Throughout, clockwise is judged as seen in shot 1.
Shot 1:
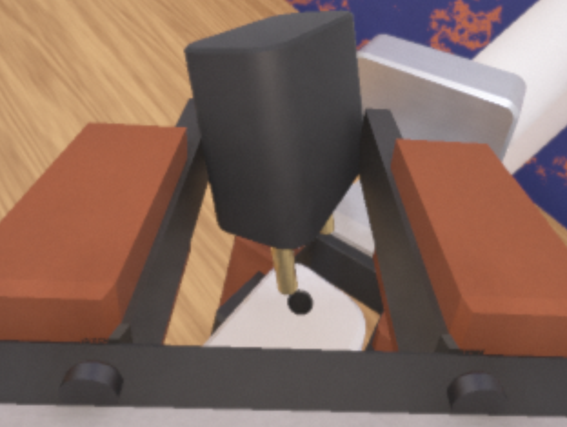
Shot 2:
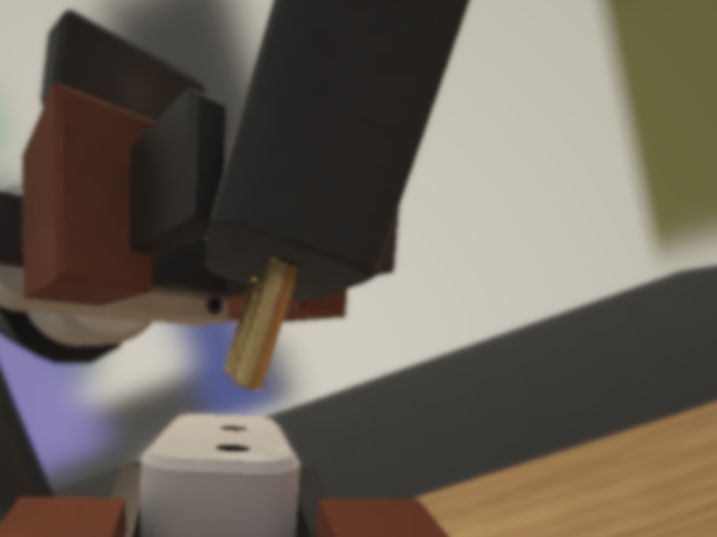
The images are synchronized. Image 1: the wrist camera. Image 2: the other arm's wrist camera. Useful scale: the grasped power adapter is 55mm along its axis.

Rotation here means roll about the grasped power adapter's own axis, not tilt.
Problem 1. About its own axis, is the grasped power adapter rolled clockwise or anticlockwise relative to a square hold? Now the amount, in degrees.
31 deg clockwise
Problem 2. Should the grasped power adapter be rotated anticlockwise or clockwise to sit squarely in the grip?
Anticlockwise
